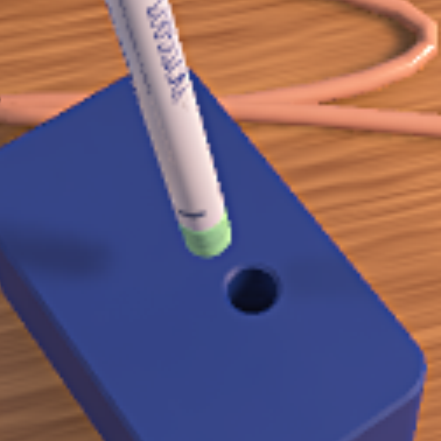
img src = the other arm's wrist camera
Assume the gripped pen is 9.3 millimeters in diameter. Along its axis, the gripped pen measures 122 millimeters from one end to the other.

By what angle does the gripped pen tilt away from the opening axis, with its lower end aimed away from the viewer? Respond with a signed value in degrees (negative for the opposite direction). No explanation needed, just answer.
1

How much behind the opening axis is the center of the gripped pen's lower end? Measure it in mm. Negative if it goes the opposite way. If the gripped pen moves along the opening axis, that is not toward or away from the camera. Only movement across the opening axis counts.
2.8

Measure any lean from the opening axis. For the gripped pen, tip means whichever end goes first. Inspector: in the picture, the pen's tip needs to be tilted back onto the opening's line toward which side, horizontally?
Left

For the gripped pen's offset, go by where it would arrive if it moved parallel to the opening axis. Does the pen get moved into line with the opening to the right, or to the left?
right

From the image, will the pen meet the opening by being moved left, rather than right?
No

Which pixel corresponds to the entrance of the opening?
(252, 288)

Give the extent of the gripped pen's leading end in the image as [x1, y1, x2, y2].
[190, 221, 226, 254]

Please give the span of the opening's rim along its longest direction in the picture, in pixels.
50

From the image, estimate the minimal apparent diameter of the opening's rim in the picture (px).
45

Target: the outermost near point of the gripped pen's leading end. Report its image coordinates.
(209, 254)

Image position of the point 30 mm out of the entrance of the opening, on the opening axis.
(248, 218)

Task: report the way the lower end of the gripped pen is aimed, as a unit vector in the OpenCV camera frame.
[0.09, 0.49, 0.87]

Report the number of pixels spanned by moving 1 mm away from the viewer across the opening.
4.3

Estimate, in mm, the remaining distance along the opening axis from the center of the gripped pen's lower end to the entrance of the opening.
18.4 mm

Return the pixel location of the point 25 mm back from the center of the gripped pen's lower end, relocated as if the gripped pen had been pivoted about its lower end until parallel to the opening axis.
(202, 174)

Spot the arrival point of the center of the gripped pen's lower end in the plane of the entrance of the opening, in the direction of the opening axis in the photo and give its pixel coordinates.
(212, 279)
